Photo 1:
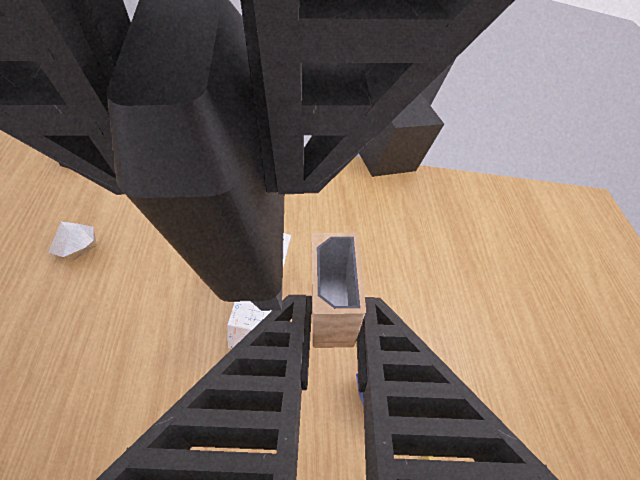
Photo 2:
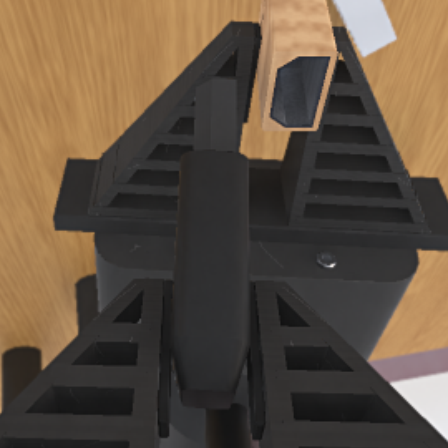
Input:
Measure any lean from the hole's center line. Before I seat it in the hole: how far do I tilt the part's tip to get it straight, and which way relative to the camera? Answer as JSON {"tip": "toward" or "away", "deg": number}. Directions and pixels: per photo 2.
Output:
{"tip": "away", "deg": 7.1}

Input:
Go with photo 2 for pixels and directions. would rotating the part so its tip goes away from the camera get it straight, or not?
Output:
yes

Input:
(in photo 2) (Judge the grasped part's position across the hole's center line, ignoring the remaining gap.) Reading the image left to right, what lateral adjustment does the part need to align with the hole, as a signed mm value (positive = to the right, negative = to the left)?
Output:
+15 mm

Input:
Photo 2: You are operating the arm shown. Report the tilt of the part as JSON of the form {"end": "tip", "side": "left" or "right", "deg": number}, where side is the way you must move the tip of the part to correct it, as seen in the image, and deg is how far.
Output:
{"end": "tip", "side": "left", "deg": 2.9}

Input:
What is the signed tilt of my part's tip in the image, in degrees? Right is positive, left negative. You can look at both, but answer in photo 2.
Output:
2.9°
